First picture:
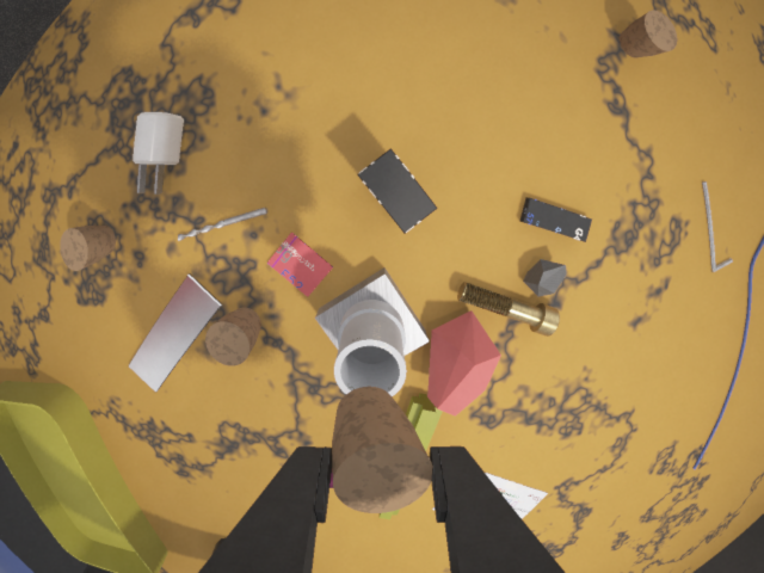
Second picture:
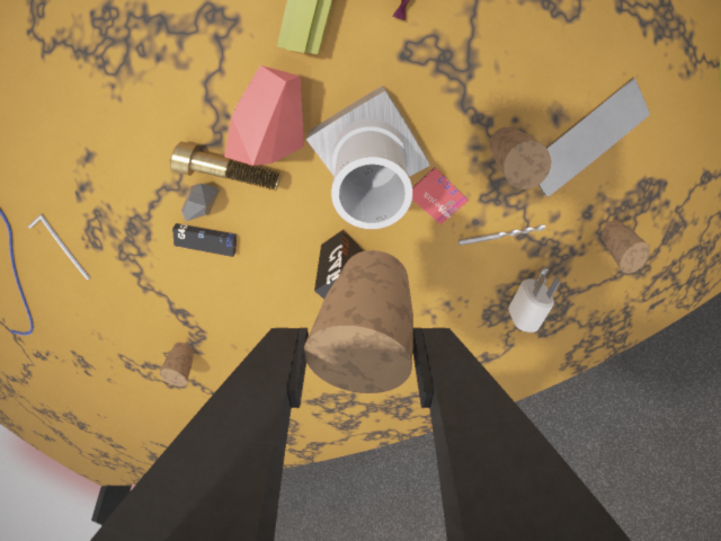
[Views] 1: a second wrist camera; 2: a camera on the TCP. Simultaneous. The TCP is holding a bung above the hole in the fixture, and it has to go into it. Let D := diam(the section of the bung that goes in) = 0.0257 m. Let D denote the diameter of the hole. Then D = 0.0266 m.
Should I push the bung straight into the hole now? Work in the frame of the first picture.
Not yet. Swing the bung's rear end 9.5° left, pivoting on its leading end. Move the bung 0.6 mm right and 7.4 mm away from the camera. Then push it straight in.
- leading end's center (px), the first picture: (366, 411)
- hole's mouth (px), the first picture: (370, 372)
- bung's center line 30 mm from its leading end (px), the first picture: (381, 471)
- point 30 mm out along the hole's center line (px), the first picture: (368, 410)
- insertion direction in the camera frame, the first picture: [0.00, -0.27, 0.96]
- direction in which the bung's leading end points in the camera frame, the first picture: [-0.17, -0.27, 0.95]
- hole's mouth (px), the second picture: (372, 194)
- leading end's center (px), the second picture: (375, 277)
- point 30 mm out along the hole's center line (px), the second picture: (374, 236)
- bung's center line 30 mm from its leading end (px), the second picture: (359, 350)
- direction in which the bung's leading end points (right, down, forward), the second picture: [0.16, -0.61, 0.77]
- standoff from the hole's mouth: 42.1 mm
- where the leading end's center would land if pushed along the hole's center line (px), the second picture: (372, 211)
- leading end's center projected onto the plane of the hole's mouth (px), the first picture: (369, 357)
